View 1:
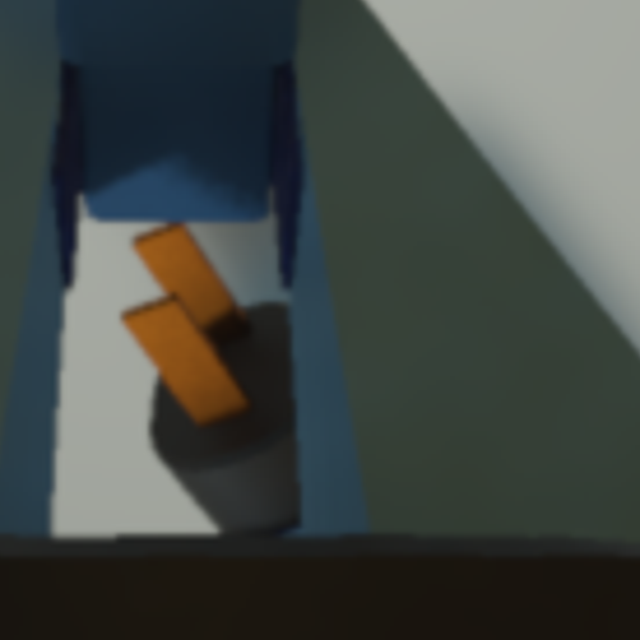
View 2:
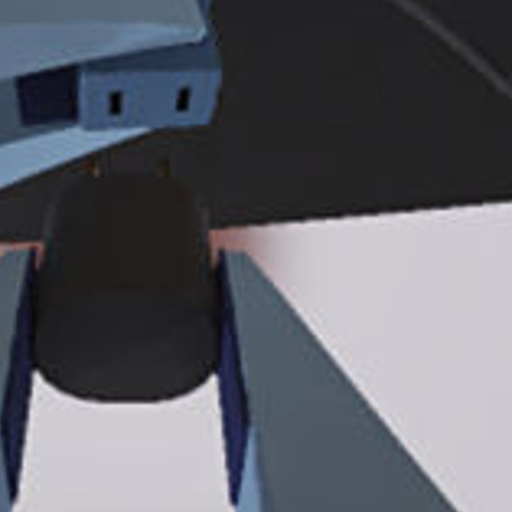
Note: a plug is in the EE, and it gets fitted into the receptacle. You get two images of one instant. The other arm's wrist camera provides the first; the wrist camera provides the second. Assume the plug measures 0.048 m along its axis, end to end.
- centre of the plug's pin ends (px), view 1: (150, 265)
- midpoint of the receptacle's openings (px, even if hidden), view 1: (177, 139)
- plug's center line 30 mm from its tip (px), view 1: (272, 436)
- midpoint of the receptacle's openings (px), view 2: (149, 101)
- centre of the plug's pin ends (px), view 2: (128, 171)
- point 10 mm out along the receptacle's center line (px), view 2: (156, 146)
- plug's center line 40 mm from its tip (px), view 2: (126, 314)
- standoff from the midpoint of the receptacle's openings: 13.2 mm
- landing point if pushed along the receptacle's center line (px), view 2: (120, 112)
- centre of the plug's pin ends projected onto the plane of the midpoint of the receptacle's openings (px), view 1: (149, 174)
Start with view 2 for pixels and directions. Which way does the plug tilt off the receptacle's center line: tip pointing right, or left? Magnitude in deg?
right, 3°
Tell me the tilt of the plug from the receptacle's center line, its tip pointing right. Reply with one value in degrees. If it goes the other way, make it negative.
+3
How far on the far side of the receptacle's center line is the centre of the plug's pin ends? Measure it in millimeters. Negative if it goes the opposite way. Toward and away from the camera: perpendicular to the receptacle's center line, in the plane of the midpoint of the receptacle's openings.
+2.0
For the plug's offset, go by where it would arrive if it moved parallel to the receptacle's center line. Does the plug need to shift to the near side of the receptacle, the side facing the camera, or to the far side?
near
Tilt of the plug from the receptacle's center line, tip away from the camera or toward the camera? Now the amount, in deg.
away, 29°
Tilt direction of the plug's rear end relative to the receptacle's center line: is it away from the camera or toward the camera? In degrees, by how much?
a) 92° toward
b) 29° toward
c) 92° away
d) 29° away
b
